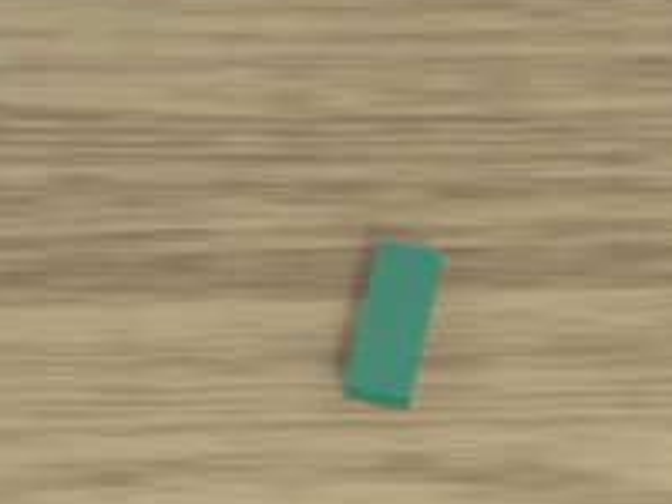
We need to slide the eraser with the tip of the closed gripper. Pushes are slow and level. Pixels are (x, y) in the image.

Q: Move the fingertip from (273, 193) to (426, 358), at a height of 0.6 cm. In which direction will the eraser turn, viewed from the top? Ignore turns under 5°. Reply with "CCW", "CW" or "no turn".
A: CW
